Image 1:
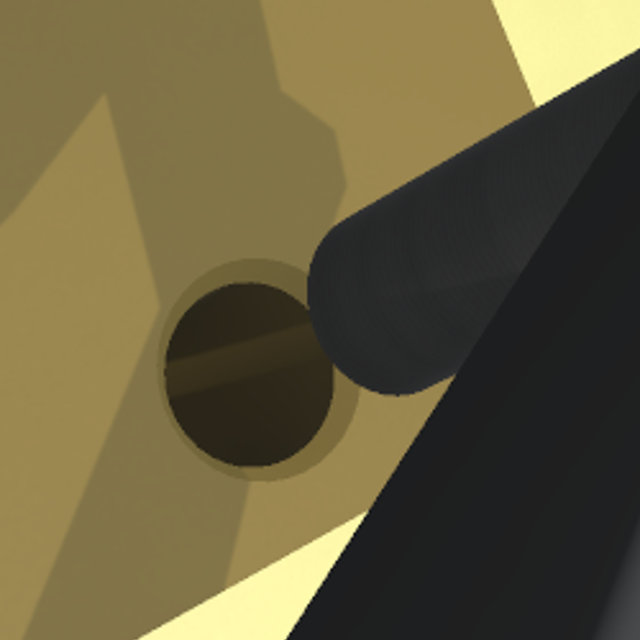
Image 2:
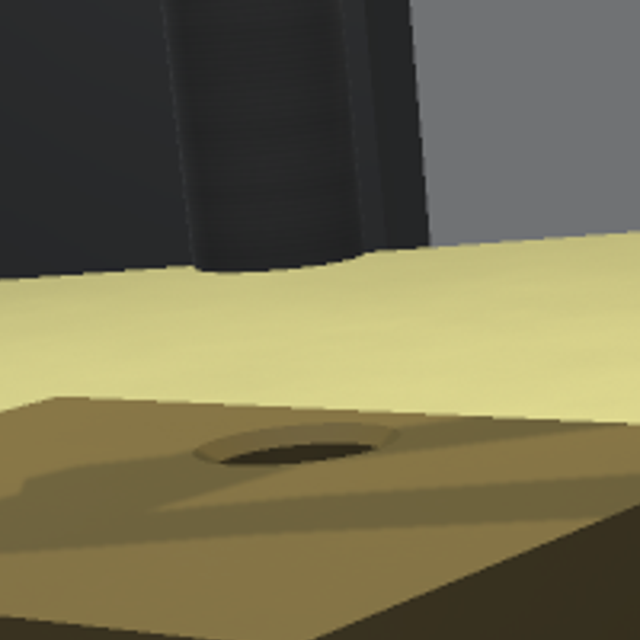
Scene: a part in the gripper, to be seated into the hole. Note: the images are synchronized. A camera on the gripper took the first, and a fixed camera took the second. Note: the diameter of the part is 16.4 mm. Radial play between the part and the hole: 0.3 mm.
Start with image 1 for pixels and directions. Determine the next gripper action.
It's lined up and straight, so guide it straight in.
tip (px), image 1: (390, 300)
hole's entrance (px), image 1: (265, 365)
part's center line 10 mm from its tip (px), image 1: (468, 258)
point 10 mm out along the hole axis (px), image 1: (336, 327)
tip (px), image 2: (279, 260)
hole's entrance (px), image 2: (297, 443)
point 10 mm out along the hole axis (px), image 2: (286, 339)
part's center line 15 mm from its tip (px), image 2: (261, 94)
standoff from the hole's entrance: 17.4 mm
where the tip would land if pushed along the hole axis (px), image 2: (299, 443)
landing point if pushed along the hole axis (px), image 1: (265, 367)
